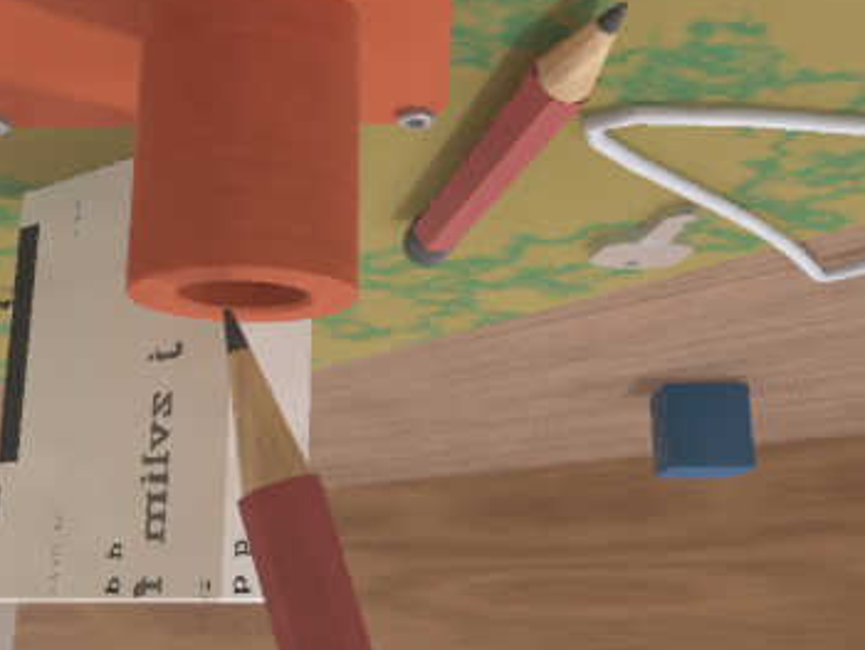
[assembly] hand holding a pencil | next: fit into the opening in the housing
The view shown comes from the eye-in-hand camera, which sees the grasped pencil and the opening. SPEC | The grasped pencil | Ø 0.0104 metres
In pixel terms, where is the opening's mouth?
(242, 298)

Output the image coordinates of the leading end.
(226, 309)

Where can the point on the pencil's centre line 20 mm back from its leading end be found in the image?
(270, 462)

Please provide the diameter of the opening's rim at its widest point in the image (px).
134

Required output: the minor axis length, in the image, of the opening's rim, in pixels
31

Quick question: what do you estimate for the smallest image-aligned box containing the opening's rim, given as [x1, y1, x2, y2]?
[175, 282, 309, 313]

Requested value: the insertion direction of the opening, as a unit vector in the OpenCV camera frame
[0.00, -0.95, 0.31]

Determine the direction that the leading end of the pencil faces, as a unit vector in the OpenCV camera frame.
[-0.31, -0.90, 0.31]

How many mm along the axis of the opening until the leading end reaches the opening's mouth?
2.1 mm

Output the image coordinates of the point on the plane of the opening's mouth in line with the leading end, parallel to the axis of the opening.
(227, 294)

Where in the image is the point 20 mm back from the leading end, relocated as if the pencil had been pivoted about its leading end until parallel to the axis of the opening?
(219, 471)

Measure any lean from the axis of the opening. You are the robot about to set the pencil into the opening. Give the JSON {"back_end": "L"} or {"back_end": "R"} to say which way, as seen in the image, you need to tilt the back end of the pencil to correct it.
{"back_end": "L"}

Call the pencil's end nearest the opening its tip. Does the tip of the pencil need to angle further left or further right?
Further right

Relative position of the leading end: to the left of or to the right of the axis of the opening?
Left

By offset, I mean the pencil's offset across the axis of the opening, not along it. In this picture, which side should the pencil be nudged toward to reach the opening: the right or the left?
It should be nudged toward the right.

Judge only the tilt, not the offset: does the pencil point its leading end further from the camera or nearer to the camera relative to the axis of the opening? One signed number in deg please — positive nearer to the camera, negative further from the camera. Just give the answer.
-3
